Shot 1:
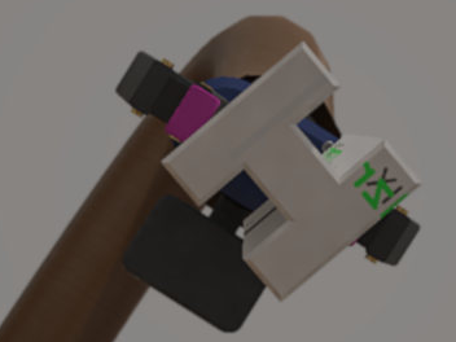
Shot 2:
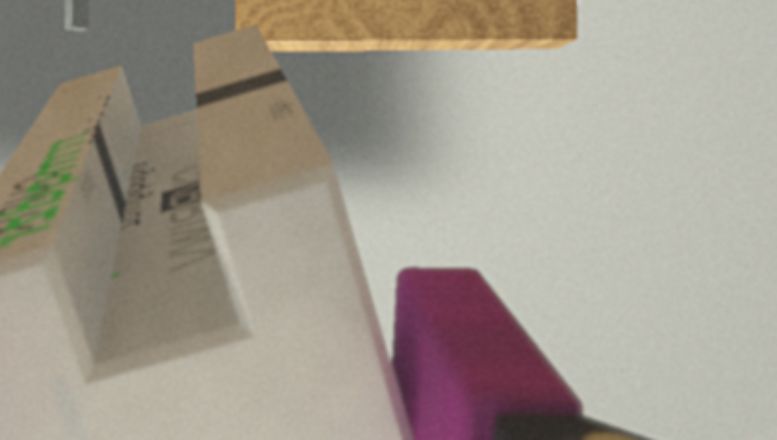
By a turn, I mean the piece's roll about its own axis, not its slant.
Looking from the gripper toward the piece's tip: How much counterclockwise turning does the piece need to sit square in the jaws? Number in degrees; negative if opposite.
-18
